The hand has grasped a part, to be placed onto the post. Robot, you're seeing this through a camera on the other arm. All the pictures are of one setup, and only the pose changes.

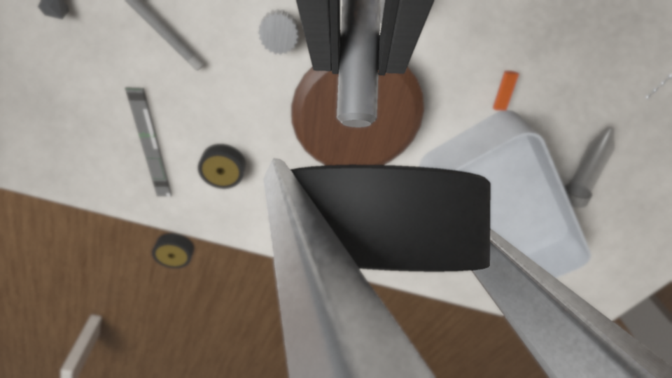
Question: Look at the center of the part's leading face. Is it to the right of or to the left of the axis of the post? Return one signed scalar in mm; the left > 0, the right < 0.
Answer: -5.9

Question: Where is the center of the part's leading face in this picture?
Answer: [381, 178]

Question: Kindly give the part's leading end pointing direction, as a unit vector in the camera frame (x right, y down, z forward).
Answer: [0.04, -1.00, 0.08]

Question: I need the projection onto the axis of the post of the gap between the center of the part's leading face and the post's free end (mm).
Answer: 11.7 mm

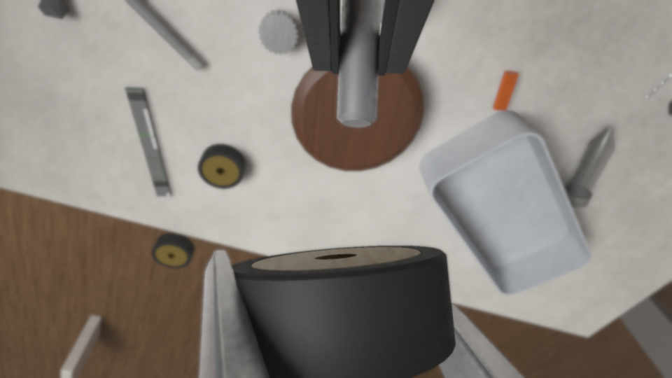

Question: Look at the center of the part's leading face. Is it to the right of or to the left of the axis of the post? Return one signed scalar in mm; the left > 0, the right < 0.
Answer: 3.2

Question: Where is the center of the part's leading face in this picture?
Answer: [335, 256]

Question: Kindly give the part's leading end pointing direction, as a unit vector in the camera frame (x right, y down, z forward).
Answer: [-0.08, -0.99, 0.07]

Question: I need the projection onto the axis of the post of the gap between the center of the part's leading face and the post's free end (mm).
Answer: 28.8 mm

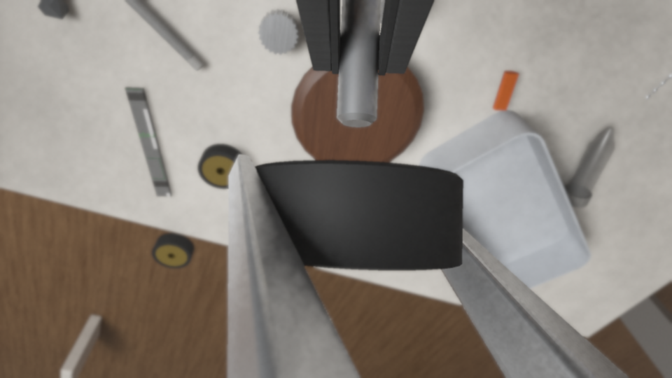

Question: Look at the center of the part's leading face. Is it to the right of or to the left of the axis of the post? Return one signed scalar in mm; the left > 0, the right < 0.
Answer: 0.0

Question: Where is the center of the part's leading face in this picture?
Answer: [354, 175]

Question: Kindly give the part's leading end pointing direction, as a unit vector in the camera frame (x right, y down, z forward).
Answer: [0.04, -1.00, 0.08]

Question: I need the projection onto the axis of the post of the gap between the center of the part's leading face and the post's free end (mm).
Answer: 11.5 mm

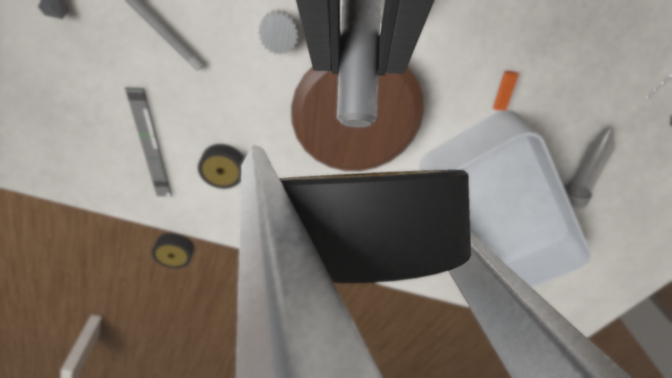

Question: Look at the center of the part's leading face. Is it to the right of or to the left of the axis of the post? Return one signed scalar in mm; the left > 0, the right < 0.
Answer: -1.1

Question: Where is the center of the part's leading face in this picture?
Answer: [359, 174]

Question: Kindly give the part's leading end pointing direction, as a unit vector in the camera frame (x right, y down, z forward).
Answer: [-0.05, -1.00, -0.06]

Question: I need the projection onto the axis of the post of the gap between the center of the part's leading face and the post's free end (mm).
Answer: 11.1 mm

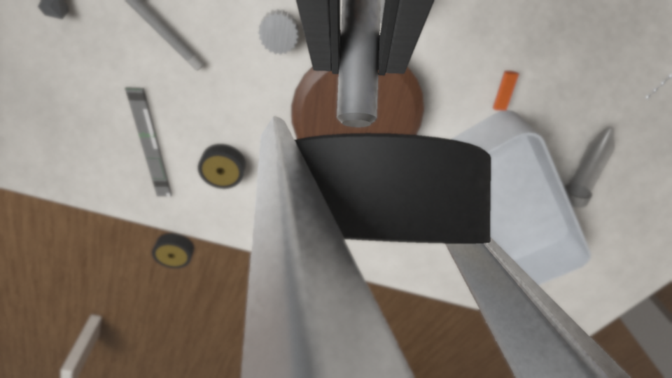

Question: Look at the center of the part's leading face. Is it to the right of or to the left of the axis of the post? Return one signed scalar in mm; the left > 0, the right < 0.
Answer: -5.1

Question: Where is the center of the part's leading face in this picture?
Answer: [379, 156]

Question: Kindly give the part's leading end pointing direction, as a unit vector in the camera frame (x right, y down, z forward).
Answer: [0.04, -1.00, 0.08]

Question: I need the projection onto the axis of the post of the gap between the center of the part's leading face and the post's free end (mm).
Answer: 7.0 mm

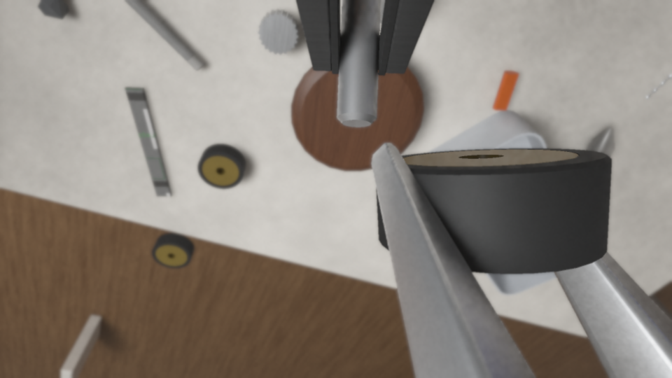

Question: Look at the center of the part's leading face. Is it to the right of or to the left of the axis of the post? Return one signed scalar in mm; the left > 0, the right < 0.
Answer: -26.3

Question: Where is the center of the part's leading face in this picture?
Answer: [480, 156]

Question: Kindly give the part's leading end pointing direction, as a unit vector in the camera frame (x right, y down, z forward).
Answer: [-0.07, -0.98, -0.16]

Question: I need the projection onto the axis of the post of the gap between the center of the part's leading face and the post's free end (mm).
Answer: 6.5 mm

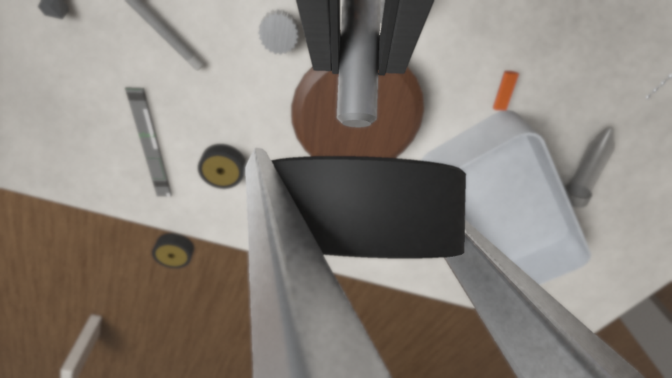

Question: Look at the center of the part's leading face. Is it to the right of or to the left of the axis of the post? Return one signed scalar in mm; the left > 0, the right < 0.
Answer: -1.7

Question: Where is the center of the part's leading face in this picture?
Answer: [362, 169]

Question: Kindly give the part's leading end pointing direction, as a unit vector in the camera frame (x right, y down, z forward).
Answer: [0.04, -1.00, 0.05]

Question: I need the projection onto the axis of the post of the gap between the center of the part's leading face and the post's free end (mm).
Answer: 9.5 mm

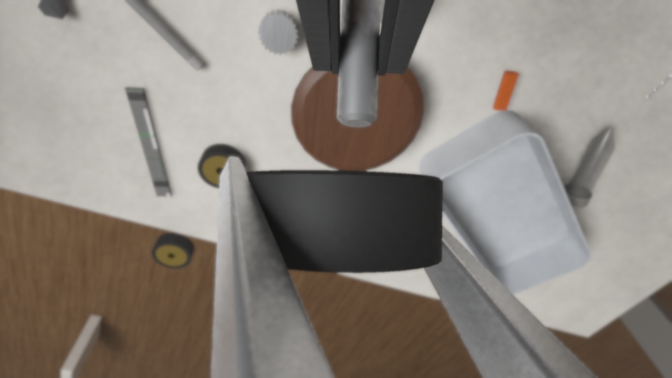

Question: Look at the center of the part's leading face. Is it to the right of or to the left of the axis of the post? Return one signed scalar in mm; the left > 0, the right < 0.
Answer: 3.1

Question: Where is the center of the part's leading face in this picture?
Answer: [340, 177]

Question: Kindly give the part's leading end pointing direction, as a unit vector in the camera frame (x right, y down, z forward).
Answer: [0.02, -1.00, 0.02]

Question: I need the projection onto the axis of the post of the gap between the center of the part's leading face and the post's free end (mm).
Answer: 11.6 mm
